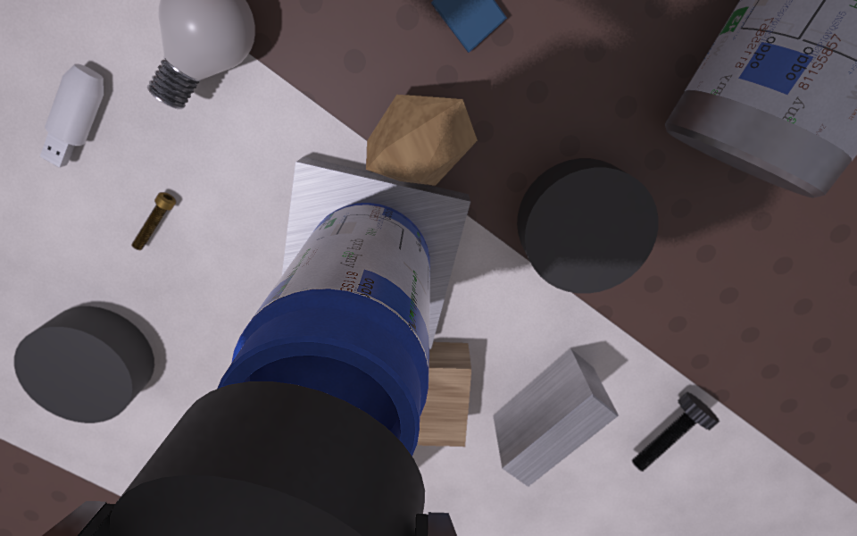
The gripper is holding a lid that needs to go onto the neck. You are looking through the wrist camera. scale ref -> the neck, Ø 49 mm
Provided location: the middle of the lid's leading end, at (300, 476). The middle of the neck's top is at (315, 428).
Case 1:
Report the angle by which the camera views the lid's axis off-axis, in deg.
57°
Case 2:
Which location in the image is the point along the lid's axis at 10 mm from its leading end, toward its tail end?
(280, 521)
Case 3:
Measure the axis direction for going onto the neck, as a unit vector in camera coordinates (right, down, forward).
[0.01, -0.40, 0.92]
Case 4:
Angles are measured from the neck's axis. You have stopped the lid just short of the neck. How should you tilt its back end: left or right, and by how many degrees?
Right, 5°
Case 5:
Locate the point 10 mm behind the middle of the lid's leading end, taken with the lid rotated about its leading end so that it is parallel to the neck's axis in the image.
(287, 517)
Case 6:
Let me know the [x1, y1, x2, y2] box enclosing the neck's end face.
[215, 342, 414, 501]
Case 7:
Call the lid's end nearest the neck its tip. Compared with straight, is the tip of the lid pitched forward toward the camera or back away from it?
The tip is pitched forward toward the camera.
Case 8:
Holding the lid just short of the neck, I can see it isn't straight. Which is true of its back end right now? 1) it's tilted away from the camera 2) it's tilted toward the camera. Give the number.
1
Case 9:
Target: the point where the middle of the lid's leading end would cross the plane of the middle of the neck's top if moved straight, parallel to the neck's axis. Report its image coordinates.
(315, 428)
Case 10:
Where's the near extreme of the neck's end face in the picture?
(341, 347)
